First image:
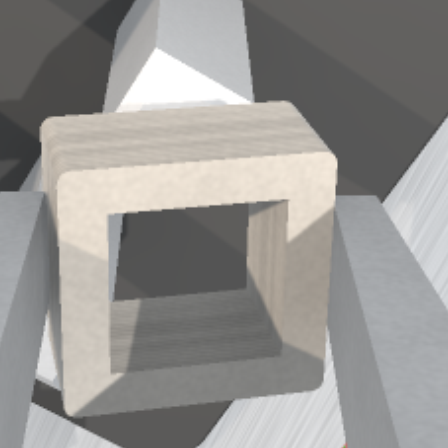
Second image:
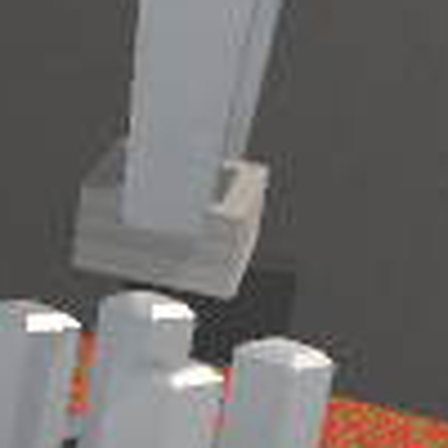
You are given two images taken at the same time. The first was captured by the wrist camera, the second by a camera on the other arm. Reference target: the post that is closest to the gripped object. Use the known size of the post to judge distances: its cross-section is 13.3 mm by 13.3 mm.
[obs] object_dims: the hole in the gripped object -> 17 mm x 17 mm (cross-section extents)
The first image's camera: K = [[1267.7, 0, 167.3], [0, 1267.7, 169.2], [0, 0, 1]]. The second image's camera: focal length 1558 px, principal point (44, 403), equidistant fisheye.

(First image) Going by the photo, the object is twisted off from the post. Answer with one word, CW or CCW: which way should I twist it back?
CW
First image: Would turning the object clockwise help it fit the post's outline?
Yes.
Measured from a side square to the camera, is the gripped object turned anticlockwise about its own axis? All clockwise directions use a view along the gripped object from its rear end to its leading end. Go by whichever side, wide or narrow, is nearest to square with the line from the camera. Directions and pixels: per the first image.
No
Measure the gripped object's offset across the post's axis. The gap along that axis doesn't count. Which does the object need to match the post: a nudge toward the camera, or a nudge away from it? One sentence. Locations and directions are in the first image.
It needs a nudge toward the camera.
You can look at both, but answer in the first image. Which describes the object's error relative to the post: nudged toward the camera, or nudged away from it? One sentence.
It's nudged away from the camera.
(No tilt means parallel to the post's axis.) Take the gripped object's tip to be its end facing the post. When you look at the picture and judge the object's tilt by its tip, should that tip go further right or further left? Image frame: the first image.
The tip should go further right.
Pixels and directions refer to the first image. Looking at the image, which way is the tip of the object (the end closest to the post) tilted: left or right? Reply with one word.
left
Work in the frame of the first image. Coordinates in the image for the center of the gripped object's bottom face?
(169, 224)
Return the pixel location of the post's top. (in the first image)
(175, 128)
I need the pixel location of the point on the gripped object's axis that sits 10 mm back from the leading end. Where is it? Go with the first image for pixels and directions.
(189, 269)
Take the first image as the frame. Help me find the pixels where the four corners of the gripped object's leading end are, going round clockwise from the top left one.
(39, 116), (295, 99), (284, 321), (48, 344)
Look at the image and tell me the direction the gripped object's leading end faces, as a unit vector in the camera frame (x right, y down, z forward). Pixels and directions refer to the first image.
[-0.20, -0.40, 0.90]
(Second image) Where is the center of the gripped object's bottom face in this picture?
(167, 254)
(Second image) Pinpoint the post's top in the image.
(170, 360)
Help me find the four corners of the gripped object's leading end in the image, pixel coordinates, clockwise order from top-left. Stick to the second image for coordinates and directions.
(108, 212), (256, 242), (232, 301), (70, 266)
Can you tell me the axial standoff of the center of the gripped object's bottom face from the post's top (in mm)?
17 mm
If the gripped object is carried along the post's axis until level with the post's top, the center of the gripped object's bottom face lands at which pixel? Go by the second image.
(149, 355)
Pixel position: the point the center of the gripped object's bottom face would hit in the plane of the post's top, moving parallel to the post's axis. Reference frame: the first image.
(172, 157)
